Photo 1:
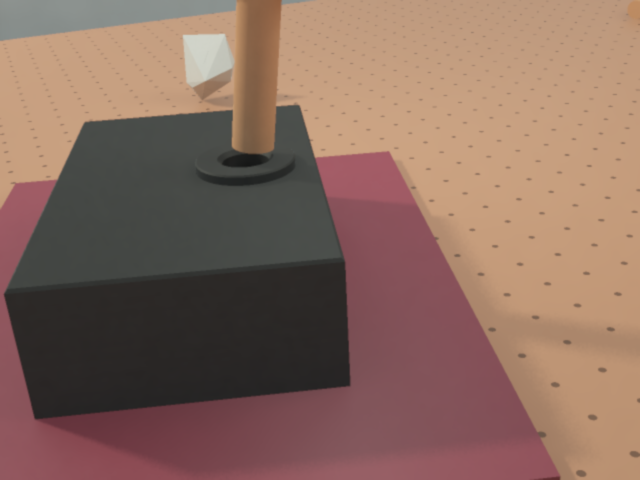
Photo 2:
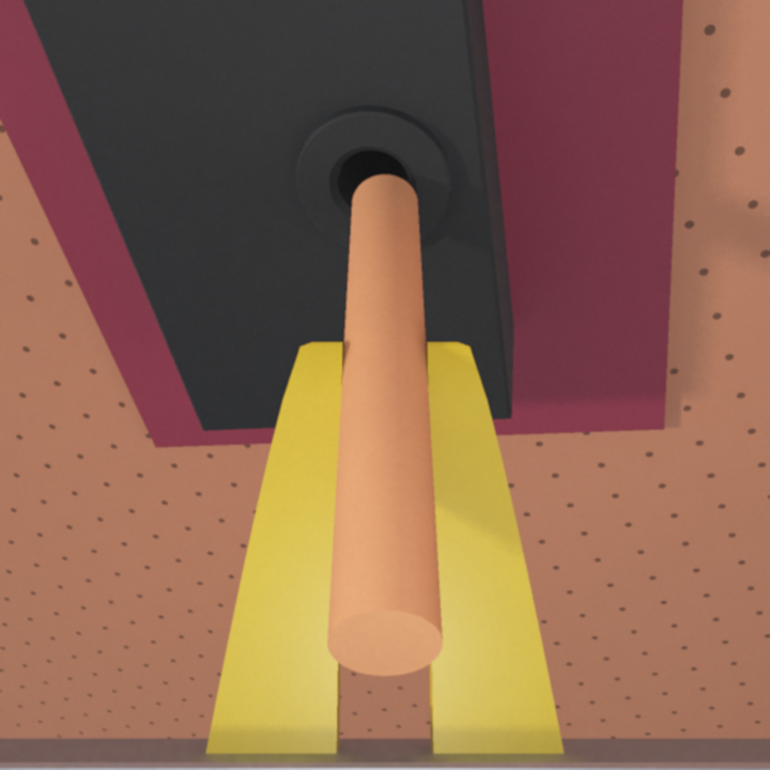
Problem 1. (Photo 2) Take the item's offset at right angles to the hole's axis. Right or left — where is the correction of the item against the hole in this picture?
Left

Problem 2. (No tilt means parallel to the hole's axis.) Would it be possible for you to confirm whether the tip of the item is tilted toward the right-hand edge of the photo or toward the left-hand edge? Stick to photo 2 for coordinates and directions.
It is tilted toward the left-hand edge.

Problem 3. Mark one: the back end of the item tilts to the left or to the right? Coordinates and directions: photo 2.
right

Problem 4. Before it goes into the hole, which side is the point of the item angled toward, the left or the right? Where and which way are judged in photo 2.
It's angled toward the left.

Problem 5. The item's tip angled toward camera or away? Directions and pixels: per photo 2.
away

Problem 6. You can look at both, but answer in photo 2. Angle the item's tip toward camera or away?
toward
